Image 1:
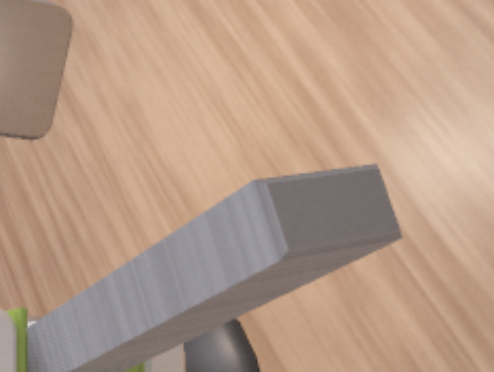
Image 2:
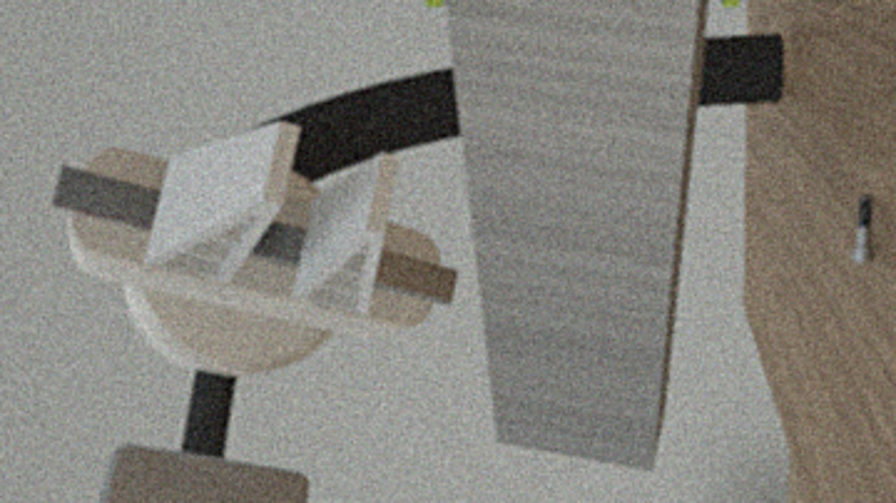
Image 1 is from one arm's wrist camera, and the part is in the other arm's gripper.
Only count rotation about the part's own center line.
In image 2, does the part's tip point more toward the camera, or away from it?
Away
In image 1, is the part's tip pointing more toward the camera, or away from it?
Toward
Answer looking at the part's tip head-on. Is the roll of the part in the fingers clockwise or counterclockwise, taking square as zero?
Counterclockwise
